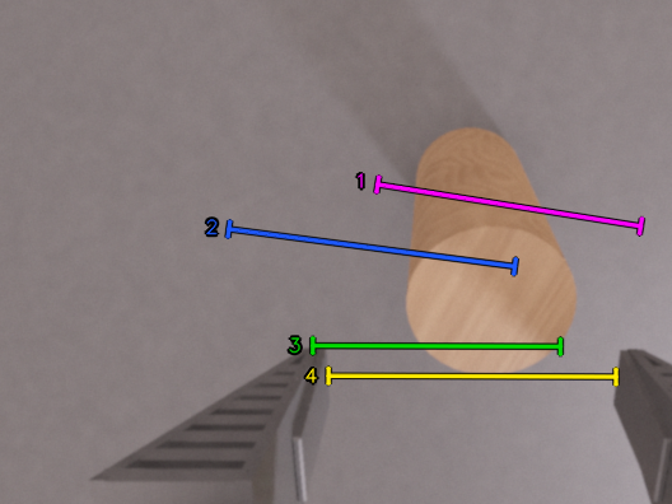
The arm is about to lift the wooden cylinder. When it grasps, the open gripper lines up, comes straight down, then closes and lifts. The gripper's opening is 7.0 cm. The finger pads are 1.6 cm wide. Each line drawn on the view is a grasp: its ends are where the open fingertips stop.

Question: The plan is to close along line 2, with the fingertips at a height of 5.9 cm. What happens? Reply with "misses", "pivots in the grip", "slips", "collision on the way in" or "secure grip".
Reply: collision on the way in
